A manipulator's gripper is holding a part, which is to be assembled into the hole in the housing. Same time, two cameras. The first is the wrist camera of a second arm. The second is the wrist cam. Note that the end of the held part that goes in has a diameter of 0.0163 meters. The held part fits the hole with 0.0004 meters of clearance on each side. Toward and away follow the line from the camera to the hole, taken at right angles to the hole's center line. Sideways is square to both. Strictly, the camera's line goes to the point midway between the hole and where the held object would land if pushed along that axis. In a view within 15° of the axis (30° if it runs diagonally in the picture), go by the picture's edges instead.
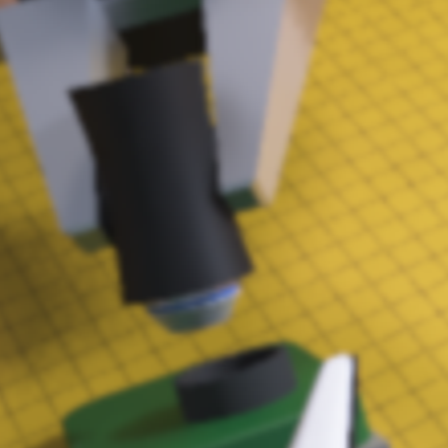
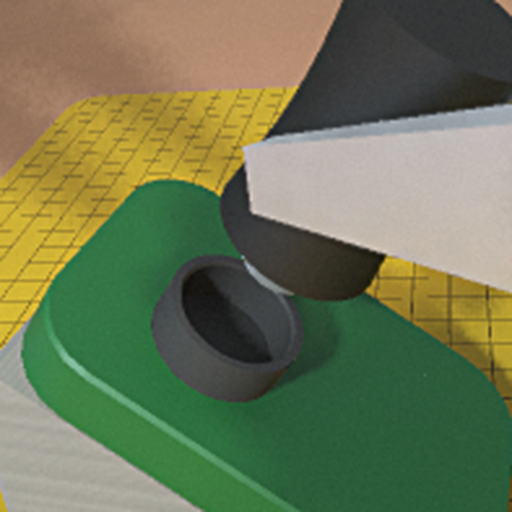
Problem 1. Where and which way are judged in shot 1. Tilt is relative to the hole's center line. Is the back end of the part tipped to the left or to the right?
right

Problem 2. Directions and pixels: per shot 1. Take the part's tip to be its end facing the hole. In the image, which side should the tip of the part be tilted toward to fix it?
Right

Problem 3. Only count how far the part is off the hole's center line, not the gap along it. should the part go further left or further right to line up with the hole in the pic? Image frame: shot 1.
further right
